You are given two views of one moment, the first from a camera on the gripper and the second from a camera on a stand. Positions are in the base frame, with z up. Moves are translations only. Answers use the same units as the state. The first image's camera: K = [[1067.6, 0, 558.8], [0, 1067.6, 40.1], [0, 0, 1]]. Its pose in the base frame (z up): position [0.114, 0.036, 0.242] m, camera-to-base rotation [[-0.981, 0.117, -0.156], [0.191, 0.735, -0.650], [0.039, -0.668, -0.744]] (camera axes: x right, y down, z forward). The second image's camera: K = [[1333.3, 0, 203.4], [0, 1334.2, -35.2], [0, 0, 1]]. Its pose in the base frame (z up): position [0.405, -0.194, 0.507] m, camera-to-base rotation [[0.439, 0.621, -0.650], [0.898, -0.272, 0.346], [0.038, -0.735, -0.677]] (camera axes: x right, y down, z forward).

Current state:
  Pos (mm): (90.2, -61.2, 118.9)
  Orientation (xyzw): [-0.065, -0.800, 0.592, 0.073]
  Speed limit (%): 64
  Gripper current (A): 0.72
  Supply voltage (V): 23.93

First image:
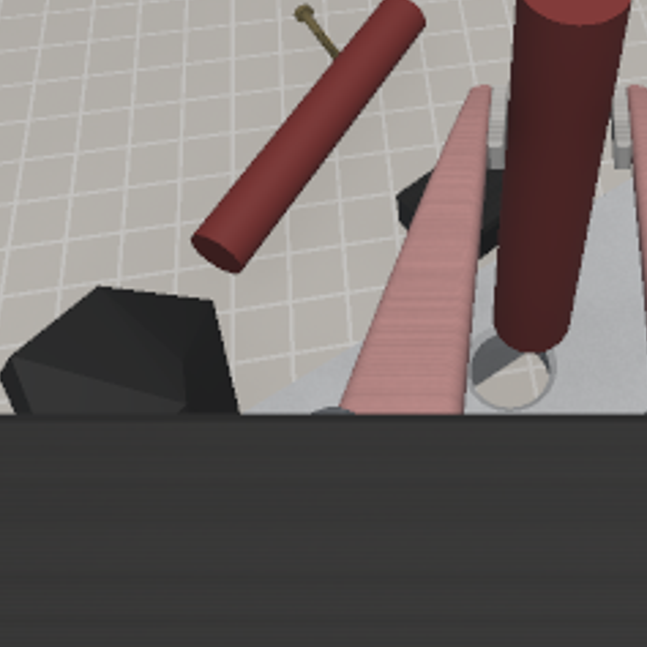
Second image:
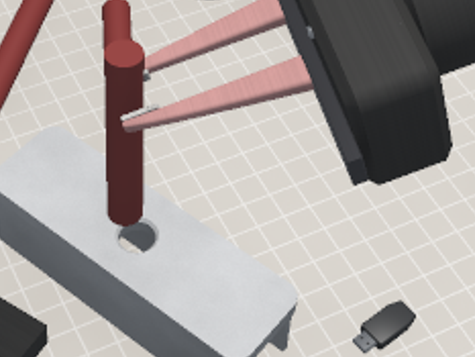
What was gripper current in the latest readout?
0.72 A

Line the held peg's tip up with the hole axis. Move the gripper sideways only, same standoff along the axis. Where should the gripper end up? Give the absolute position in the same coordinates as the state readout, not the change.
(94.9, -57.7, 118.9)
